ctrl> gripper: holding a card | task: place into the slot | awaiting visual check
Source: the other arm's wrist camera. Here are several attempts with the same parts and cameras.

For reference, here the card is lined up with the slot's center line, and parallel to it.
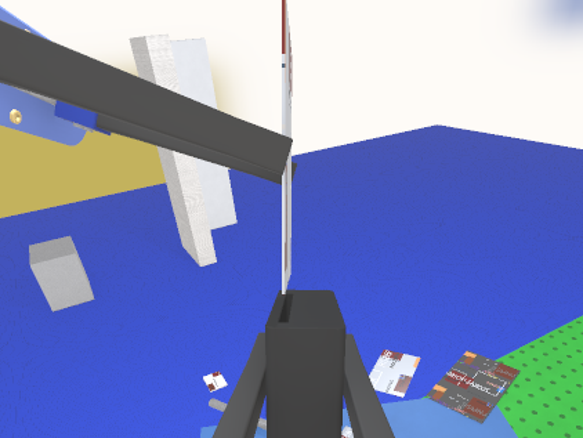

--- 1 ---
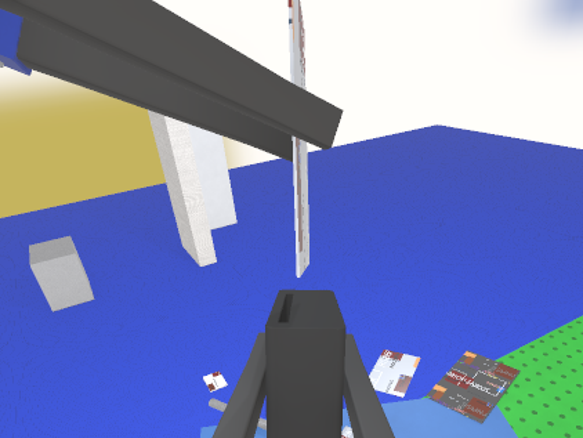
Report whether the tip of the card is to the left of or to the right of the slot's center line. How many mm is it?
right, 6 mm
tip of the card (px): (304, 269)
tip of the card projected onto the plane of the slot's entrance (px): (303, 312)
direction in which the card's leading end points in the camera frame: [0.03, 0.97, 0.23]

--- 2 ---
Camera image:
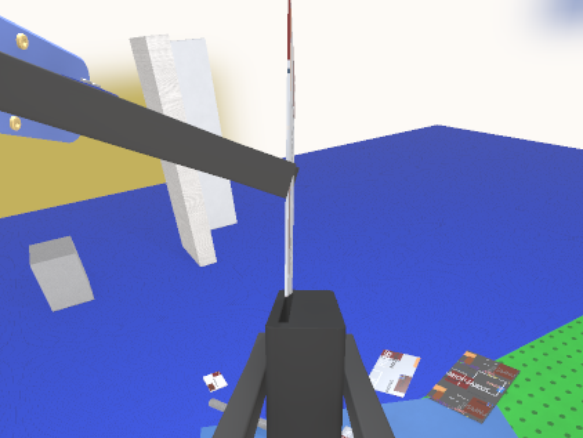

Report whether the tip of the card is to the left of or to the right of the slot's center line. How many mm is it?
right, 1 mm
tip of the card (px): (289, 294)
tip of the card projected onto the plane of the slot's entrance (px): (289, 309)
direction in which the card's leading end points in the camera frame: [-0.02, 0.99, 0.11]
